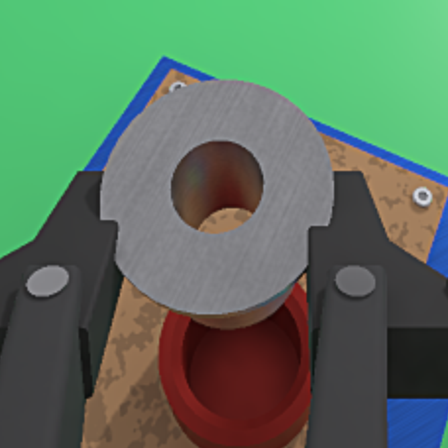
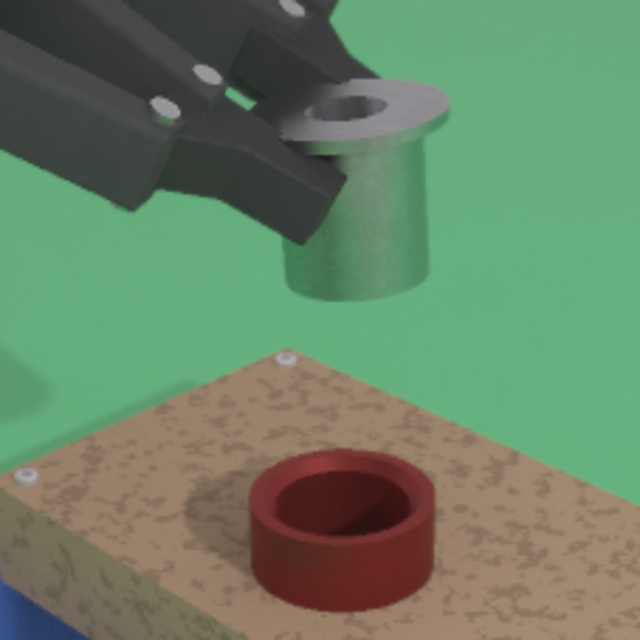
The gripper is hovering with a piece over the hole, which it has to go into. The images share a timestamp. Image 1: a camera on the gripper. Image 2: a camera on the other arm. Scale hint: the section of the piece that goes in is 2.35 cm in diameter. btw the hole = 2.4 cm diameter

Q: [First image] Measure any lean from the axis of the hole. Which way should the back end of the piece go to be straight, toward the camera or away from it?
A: Away from the camera, by 4°.

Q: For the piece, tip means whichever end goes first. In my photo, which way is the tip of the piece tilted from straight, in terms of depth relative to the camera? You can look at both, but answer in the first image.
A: Away from the camera

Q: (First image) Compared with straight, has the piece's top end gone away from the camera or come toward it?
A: Toward

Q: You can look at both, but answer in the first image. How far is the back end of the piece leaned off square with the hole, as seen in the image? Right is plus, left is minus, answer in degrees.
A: -2°

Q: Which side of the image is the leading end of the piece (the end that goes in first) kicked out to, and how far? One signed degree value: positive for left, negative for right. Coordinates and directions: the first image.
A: -2°

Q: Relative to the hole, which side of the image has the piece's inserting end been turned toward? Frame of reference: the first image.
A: Right

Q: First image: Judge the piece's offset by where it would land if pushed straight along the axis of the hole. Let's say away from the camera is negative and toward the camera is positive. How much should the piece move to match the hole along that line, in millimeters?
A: +2.8 mm

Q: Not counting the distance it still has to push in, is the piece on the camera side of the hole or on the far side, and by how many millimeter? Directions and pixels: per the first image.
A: On the far side, 2.8 mm.

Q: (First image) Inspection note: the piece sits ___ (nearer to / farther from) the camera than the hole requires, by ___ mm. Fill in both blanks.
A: Farther from, 2.8 mm
